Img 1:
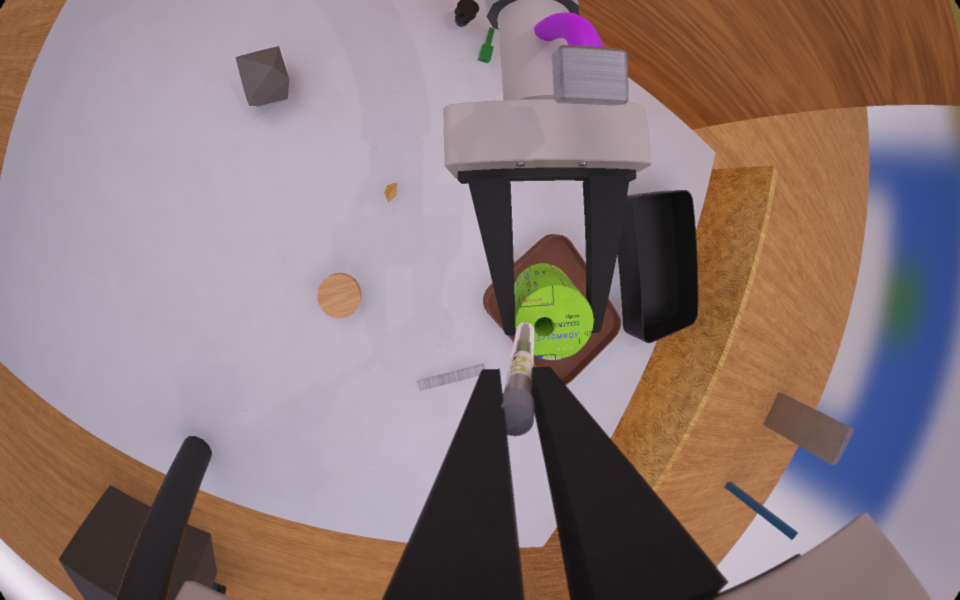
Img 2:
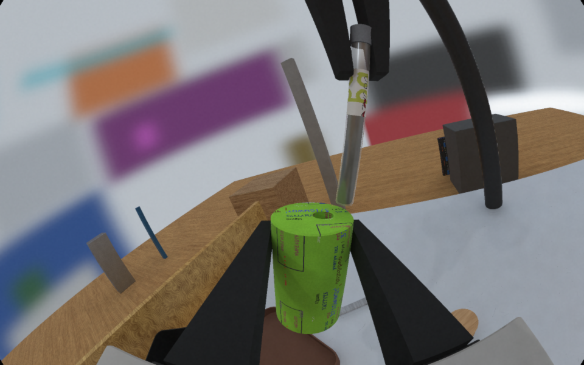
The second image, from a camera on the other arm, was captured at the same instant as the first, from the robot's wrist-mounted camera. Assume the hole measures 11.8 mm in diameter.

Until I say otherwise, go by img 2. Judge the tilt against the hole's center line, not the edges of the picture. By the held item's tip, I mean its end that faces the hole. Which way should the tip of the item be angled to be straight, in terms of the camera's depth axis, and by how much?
Toward the camera, 3°
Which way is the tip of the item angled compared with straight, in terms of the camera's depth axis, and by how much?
Away from the camera, 3°
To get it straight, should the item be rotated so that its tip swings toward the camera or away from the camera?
Toward the camera
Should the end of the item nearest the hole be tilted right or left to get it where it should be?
right
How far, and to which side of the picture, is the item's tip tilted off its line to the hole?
5° to the left
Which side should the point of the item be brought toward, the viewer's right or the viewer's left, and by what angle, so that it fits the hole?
The viewer's right, 5°
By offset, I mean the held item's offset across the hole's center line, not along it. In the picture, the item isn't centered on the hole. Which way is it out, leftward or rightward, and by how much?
Rightward, 11 mm
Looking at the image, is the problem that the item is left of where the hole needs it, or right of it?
It's right of it.
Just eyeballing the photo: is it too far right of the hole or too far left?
It's too far right.
